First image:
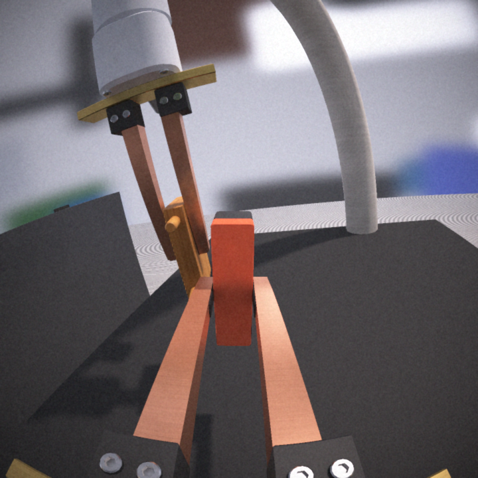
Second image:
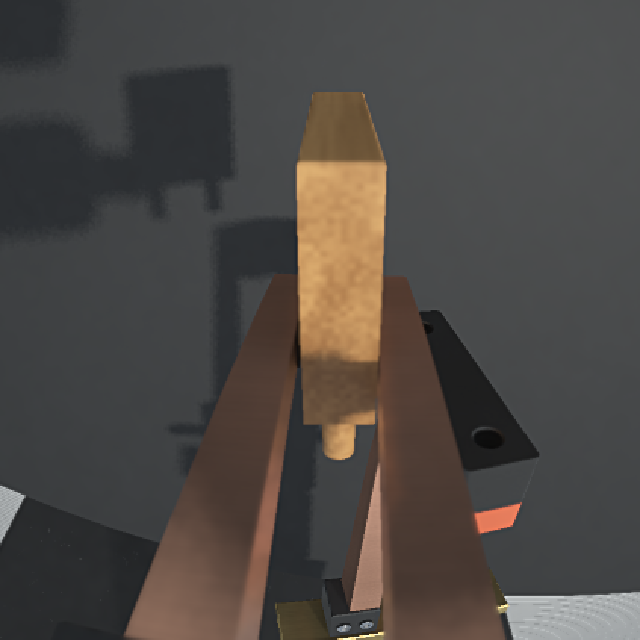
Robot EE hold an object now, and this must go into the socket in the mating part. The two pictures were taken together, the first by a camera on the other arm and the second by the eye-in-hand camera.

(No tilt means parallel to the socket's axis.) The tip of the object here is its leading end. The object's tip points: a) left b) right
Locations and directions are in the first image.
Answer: b
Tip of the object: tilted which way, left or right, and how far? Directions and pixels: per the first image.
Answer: 3° to the right
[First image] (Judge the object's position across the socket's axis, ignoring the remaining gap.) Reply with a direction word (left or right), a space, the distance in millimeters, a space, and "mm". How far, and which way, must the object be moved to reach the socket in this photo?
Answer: right 28.2 mm
